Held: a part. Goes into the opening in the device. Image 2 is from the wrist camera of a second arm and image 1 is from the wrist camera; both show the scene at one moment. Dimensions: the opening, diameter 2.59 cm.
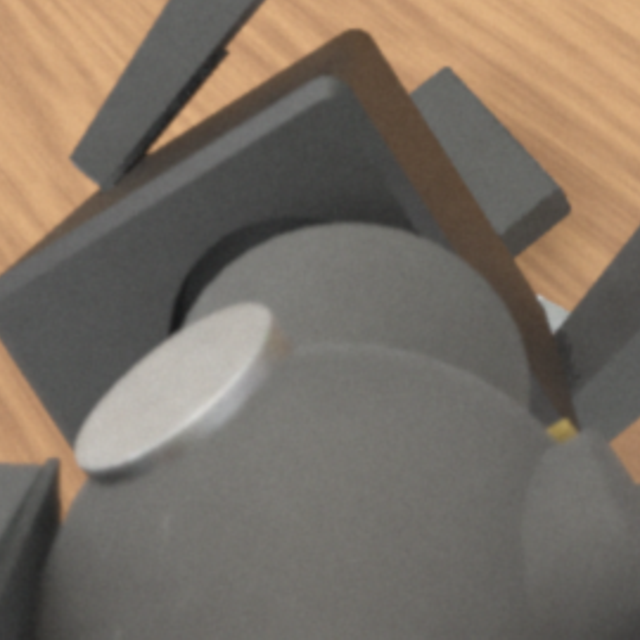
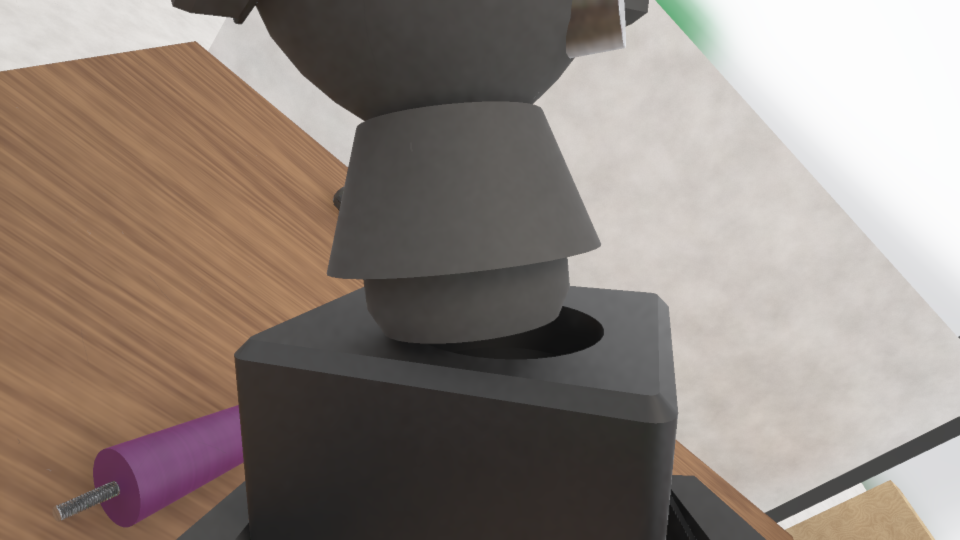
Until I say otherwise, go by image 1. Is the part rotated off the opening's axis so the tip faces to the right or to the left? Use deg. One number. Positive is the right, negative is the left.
-4
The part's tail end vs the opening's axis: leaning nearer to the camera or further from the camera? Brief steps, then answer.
Tip at [352, 349]
30 mm back along its center line: [342, 539]
If it were straight, that would be at [329, 487]
The difference has a component of 48.9 px further from the camera
At about 12.52 px/mm, that's 48.9 / 12.52 = 3.9 mm
Its tail end leans asin(3.9 / 30) = 7° that way, so its tip points nearer to the camera
So: Further
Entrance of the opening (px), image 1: [294, 341]
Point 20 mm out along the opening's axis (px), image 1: [269, 421]
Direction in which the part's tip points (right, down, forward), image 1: [0.00, -0.22, 0.98]
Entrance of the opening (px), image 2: [506, 323]
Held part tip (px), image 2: [471, 319]
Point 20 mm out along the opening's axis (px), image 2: [510, 173]
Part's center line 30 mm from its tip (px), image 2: [445, 76]
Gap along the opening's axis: 1.8 mm
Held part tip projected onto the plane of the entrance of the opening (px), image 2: [471, 332]
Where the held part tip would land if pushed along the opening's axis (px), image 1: [353, 342]
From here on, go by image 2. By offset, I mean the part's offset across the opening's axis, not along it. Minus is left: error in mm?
-4.6 mm
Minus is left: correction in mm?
4.6 mm
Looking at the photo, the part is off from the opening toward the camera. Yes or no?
Yes
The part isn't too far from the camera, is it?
No, it isn't.
